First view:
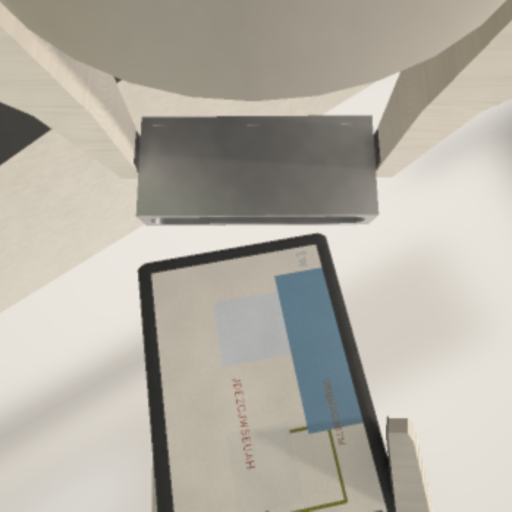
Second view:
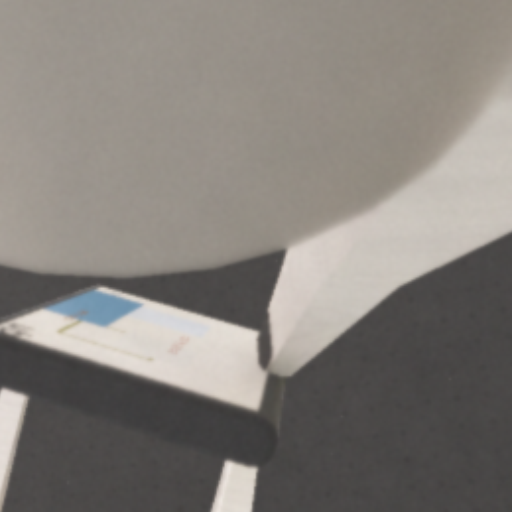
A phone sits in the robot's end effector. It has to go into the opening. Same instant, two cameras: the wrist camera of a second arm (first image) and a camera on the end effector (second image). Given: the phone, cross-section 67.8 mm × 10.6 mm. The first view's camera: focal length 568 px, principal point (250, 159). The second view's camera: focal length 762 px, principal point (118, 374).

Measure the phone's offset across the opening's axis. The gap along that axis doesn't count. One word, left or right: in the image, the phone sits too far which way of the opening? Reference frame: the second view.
right

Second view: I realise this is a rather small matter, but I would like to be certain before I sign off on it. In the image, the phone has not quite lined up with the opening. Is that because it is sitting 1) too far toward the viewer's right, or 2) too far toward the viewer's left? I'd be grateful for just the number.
1

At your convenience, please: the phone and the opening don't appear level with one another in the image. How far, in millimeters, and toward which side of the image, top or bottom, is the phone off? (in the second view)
Toward the top, 19 mm

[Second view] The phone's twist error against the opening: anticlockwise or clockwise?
The twist error is clockwise.

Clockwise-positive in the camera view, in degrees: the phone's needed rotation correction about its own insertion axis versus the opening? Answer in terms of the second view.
-2°

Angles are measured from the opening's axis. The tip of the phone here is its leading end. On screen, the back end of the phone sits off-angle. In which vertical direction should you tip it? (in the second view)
Up

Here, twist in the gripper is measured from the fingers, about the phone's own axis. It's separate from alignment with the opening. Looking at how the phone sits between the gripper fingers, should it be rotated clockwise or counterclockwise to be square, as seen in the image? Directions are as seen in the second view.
Counterclockwise

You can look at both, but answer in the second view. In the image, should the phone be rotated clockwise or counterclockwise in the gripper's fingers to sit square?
counterclockwise

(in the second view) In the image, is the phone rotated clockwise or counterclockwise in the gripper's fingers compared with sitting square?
clockwise

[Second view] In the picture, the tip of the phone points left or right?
right

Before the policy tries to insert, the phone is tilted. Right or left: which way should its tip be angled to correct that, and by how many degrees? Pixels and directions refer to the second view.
Left, 14 degrees

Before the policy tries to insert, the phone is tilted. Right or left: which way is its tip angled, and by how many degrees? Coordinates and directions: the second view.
Right, 14 degrees
